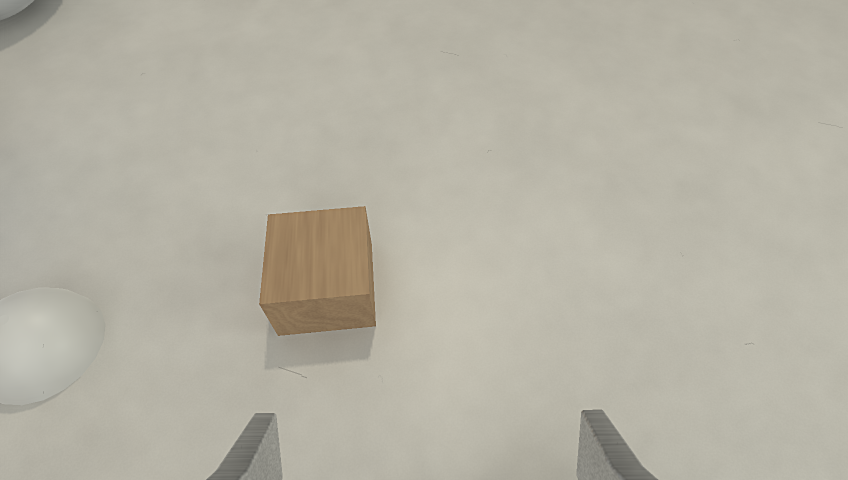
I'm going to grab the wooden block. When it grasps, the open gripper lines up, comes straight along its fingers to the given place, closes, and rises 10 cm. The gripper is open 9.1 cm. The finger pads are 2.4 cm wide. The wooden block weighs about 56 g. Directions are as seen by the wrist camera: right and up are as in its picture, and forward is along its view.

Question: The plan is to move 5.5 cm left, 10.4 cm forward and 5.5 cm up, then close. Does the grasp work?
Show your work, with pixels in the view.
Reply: Open fingertips: [231, 255] and [409, 253]
Their height above the table: 2.7 cm
Way in: clear.
The fingers overlap it by 2.7 cm from their tips.
Width at the pads: 5.3 cm
Once gripped, the pads press on it head-on.
Weight: about 56 g
Center of mass: [322, 270]
The pads can hold that.
Answer: Yes.
